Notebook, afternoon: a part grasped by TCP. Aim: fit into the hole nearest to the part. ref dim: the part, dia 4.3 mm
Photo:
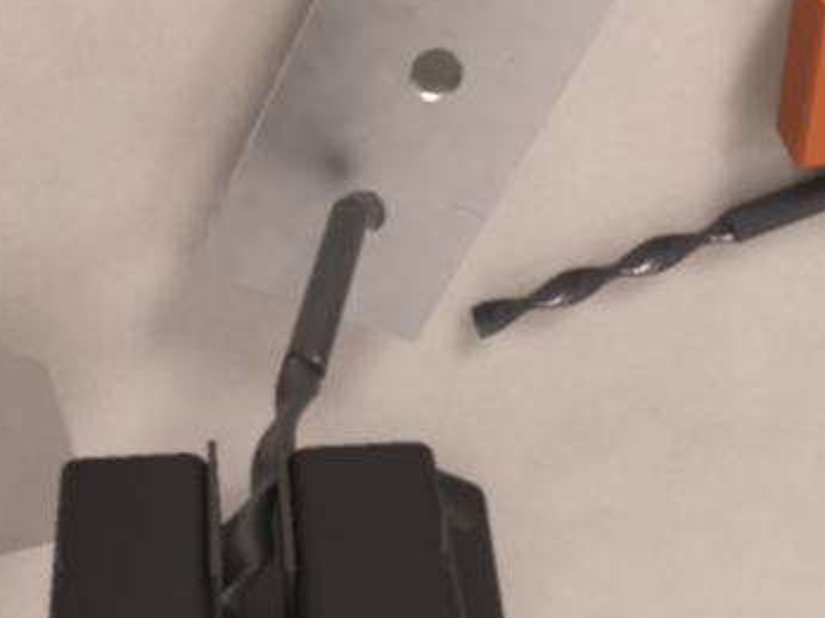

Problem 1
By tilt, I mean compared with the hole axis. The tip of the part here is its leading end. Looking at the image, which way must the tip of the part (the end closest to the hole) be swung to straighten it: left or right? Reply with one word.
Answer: left
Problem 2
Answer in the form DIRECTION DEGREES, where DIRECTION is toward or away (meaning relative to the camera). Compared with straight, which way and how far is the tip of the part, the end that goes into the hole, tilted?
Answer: toward 3
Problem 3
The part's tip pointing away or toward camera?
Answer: toward
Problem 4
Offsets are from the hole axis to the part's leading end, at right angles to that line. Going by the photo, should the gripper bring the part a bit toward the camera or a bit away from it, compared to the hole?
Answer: A bit away from the camera, 3 mm.
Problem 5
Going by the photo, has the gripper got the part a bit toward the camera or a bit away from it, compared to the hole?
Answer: A bit toward the camera, 3 mm.
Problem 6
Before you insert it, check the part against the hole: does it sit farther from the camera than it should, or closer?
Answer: Closer
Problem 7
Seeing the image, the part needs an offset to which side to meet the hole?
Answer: The right
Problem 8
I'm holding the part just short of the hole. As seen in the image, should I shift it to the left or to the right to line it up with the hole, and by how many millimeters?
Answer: To the right, 1 mm
